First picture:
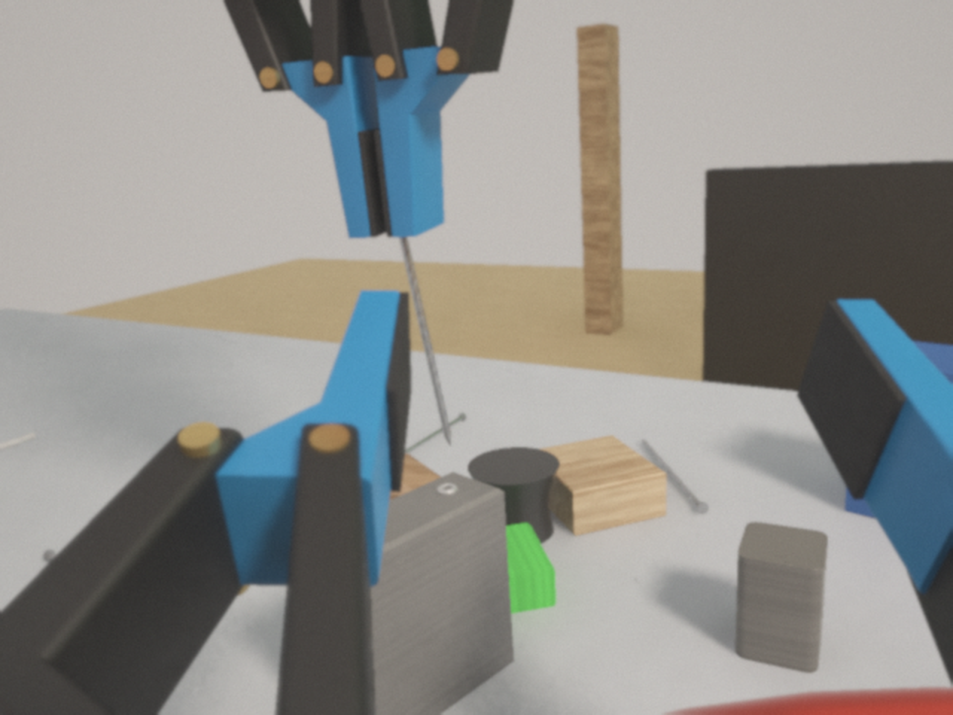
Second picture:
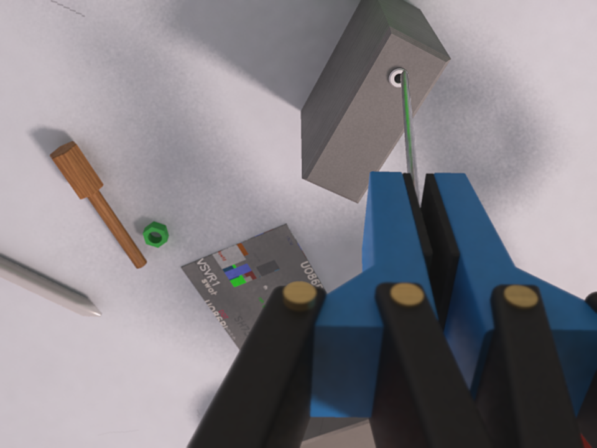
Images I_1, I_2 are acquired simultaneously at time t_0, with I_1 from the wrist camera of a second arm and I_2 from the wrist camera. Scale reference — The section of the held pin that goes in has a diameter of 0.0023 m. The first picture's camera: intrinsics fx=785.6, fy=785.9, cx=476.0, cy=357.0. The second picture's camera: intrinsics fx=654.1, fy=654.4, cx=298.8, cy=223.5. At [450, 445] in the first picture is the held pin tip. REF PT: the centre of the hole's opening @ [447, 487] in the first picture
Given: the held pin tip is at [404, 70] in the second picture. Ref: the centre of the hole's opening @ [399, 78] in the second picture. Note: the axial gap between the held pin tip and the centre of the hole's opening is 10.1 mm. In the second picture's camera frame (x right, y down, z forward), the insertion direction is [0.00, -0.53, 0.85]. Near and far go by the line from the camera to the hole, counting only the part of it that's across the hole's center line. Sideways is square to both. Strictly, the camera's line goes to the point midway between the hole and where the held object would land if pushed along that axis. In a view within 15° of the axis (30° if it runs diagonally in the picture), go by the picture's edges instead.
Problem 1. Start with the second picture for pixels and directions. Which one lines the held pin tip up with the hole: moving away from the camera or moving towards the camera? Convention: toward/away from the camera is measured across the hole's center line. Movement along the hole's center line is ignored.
Away
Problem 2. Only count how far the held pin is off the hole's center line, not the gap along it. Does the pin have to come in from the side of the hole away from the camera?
No
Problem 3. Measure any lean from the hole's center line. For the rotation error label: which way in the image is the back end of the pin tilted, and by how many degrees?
Left, 8°
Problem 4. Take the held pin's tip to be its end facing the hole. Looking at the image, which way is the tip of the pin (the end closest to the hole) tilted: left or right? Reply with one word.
right
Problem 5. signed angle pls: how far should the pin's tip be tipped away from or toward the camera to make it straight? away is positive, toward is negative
+4°
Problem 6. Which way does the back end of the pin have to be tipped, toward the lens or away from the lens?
Toward the lens
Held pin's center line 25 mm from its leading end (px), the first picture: [432, 366]
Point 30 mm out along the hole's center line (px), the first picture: [438, 386]
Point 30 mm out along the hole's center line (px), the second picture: [414, 119]
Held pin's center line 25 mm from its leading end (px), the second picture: [407, 115]
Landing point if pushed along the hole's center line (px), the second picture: [399, 58]
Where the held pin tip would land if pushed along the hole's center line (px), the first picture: [452, 478]
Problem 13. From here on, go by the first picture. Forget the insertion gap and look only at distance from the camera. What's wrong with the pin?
Too far from the camera.
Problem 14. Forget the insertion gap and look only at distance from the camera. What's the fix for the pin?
Move it toward the camera.
